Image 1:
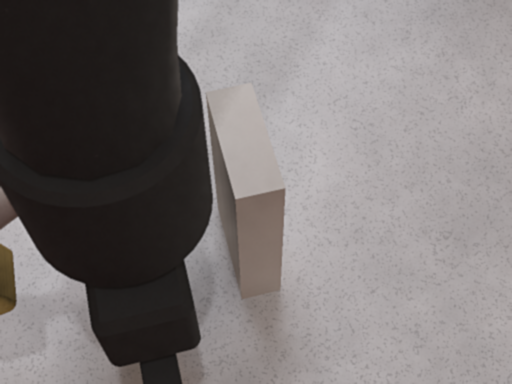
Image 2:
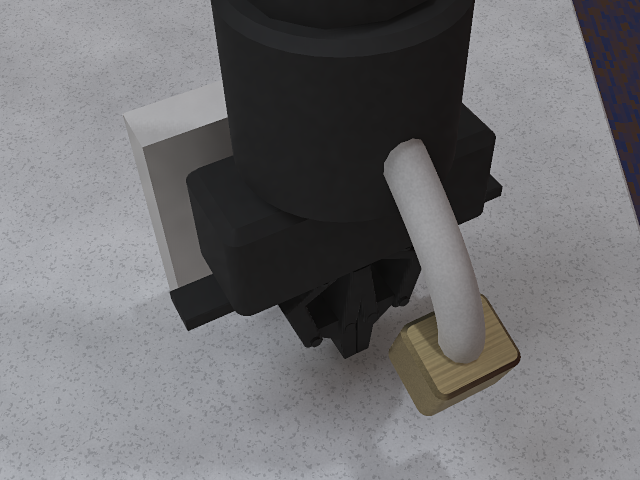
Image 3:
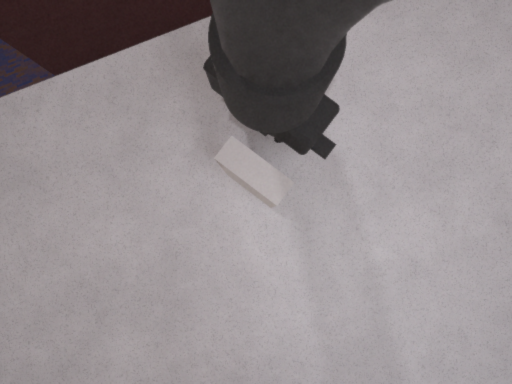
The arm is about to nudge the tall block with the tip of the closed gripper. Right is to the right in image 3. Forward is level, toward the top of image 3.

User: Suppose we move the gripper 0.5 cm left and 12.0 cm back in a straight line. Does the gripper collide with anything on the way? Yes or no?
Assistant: Yes
